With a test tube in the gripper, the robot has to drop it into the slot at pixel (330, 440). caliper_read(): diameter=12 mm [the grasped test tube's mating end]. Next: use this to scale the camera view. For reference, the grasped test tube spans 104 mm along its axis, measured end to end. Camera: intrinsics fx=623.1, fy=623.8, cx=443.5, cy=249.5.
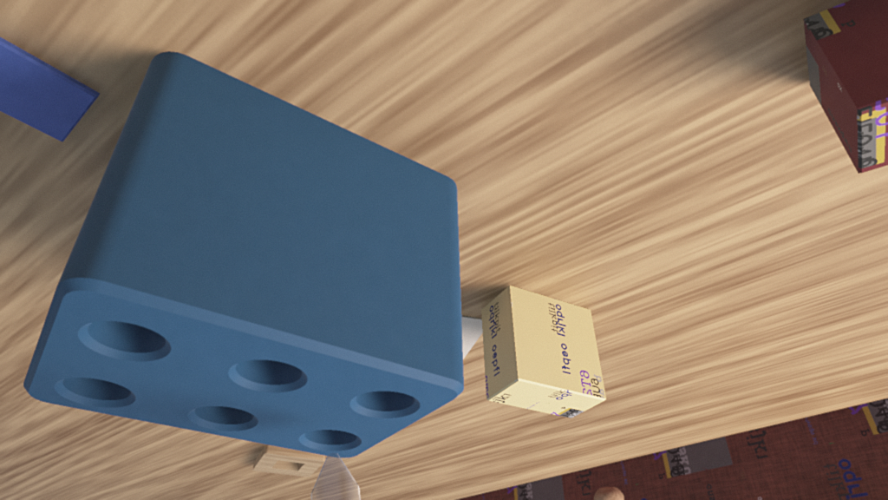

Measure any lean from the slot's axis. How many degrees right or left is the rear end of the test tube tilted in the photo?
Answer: 8° right.
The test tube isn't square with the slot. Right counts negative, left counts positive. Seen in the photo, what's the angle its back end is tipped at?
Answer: -8°
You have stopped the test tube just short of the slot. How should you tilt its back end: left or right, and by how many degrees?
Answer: Left, 8°
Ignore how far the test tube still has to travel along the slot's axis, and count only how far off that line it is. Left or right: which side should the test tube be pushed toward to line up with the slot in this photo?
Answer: left
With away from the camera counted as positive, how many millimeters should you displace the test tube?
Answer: 16.8 mm
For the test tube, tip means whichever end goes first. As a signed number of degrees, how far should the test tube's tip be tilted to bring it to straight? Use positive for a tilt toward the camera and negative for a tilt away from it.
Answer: +19°
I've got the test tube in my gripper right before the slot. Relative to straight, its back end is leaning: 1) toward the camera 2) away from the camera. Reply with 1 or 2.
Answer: 1
